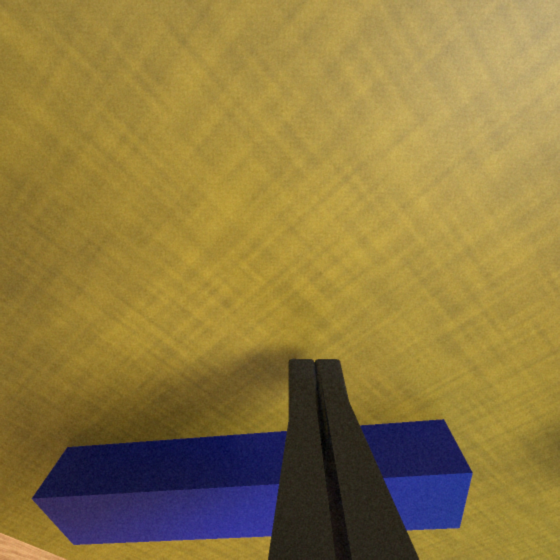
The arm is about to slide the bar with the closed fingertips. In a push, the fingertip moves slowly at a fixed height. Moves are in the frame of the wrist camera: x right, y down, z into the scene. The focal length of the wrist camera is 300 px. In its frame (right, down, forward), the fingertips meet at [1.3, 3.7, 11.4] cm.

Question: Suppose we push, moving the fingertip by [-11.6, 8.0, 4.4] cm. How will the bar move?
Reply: It slides, and turns counterclockwise by about 15° (seen from above).

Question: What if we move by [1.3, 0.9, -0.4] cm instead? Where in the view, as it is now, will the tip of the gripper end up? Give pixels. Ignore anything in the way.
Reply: [350, 405]

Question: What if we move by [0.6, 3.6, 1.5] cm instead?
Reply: [324, 449]
